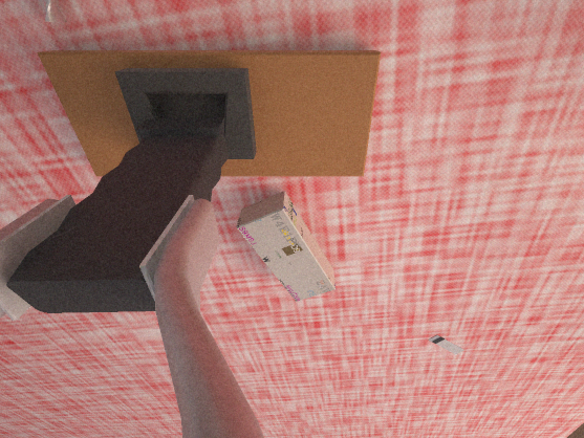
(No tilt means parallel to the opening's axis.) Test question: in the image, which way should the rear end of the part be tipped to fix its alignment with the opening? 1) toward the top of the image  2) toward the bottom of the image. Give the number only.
1
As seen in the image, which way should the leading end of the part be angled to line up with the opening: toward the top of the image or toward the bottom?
bottom
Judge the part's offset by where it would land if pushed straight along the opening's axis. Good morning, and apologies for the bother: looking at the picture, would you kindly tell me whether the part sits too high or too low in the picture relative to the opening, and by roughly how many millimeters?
Too low, by 6.7 mm
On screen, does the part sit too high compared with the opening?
No
